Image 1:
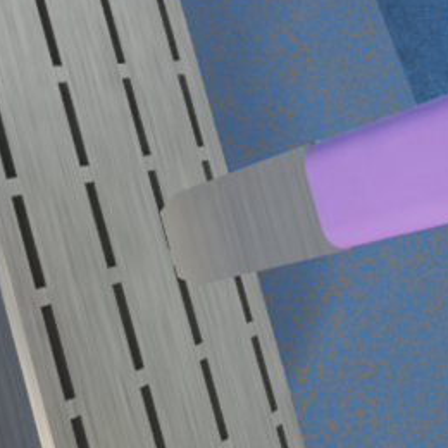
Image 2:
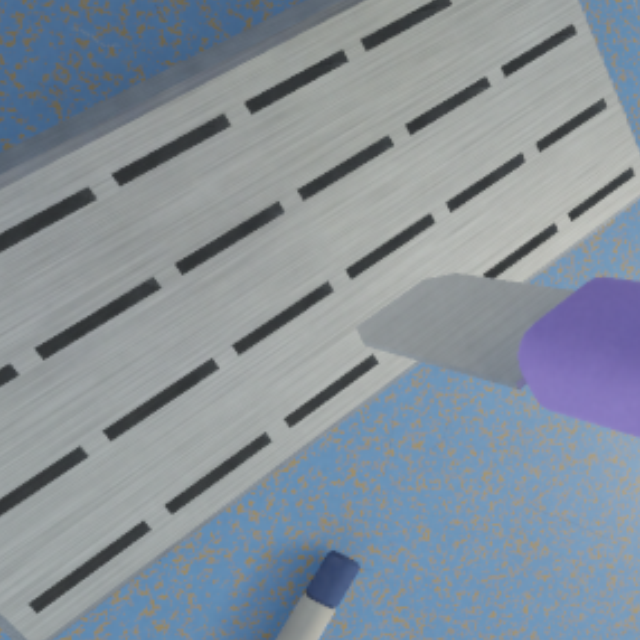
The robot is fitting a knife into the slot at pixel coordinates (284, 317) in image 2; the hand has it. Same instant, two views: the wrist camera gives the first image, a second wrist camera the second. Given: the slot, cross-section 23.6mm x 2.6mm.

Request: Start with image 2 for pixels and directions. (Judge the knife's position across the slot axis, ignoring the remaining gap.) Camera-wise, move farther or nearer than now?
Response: Nearer

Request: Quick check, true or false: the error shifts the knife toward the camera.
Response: False

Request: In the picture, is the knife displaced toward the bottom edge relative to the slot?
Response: No
